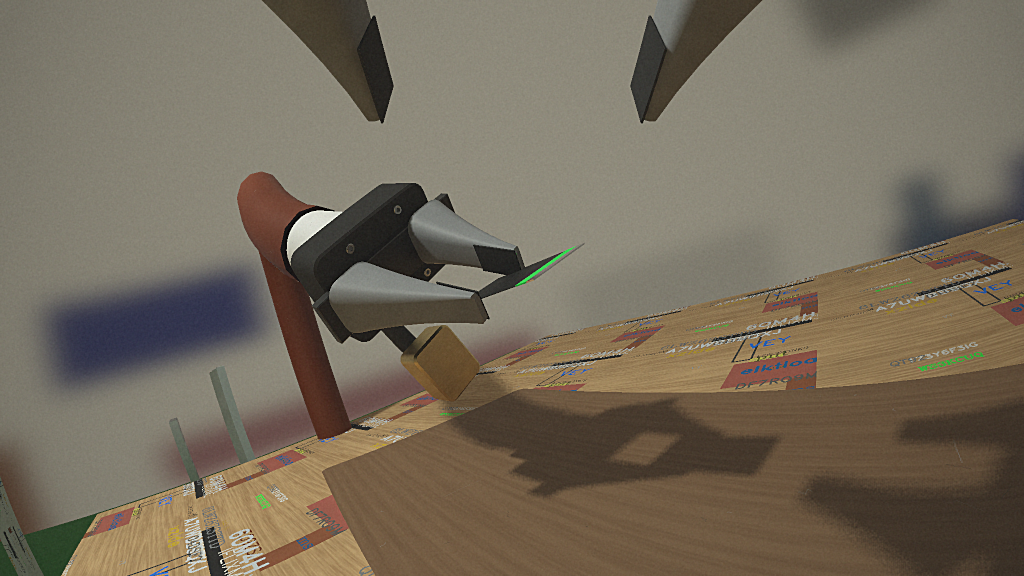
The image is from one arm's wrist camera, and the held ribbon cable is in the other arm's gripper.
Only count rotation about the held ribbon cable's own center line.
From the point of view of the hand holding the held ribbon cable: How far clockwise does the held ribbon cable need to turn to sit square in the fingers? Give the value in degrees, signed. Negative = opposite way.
+13

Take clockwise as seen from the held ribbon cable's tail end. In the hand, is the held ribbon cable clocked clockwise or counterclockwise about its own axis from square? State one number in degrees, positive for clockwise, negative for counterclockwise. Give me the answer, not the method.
-13

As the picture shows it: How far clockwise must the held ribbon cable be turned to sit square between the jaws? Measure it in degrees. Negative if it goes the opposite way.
-13

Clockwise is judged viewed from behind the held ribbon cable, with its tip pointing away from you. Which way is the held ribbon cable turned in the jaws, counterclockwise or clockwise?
Counterclockwise
